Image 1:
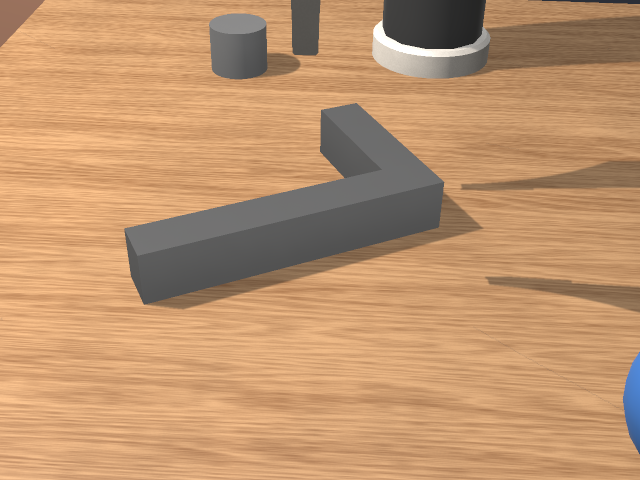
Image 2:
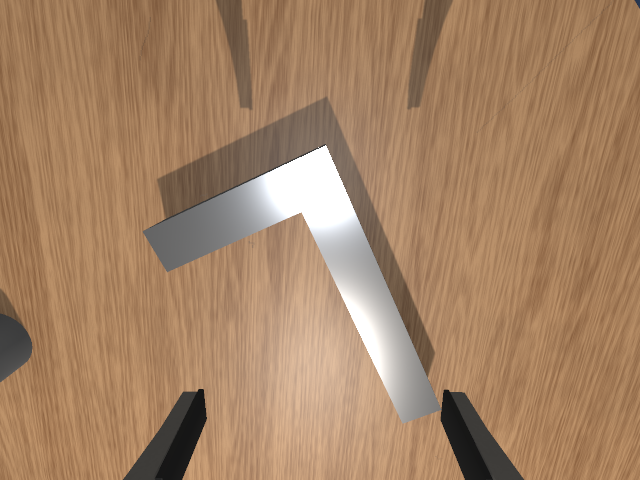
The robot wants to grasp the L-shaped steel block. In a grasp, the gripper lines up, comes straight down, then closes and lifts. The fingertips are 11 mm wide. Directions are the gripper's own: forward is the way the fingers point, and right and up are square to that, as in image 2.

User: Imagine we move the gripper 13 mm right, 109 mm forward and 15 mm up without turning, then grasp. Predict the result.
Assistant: It swings in the fingers, since they grip too far from its center of mass.

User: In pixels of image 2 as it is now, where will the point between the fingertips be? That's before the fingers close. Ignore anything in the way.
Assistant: [346, 249]

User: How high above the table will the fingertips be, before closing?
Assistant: 7 mm

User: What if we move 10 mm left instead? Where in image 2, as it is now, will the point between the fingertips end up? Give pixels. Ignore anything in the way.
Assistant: [291, 403]

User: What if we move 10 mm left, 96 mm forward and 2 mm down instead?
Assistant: [305, 286]
